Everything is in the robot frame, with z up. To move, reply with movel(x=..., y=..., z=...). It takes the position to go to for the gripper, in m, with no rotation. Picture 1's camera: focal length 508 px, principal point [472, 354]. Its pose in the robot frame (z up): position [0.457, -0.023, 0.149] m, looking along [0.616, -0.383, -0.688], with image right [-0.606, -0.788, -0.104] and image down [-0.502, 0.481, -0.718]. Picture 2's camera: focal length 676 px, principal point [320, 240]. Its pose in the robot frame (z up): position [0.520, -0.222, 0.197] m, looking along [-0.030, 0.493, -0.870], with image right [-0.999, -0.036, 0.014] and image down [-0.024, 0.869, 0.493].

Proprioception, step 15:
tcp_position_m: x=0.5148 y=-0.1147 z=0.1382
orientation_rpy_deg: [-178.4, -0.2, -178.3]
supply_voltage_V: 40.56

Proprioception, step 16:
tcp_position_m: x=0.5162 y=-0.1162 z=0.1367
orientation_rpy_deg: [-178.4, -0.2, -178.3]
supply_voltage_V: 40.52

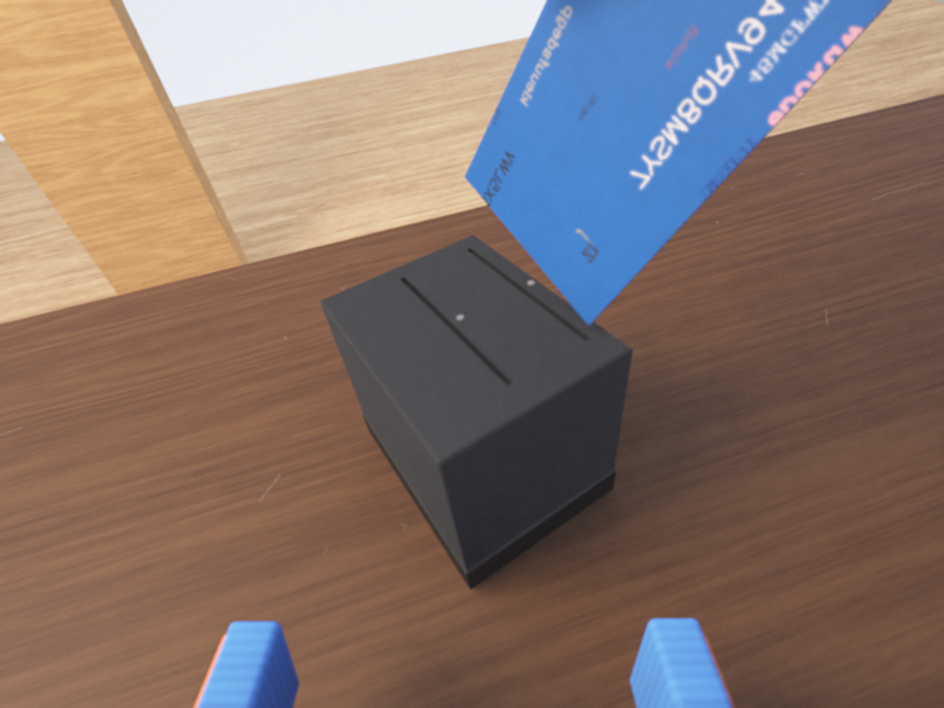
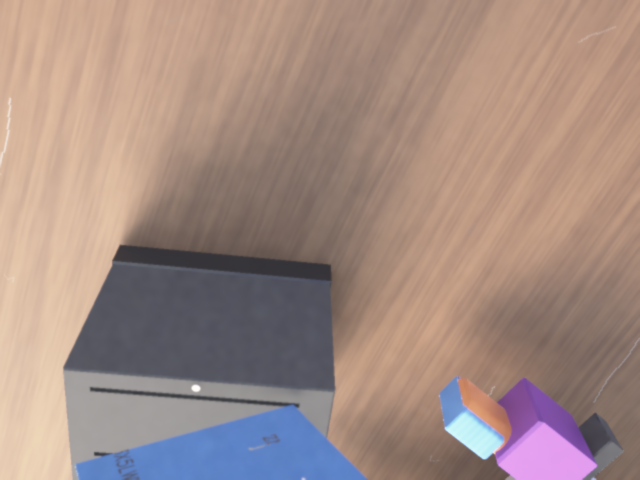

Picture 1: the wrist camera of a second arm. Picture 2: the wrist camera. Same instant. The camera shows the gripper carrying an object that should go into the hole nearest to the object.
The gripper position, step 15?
x=0.5148 y=-0.1147 z=0.1382
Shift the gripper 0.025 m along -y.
movel(x=0.5162, y=-0.1412, z=0.1367)
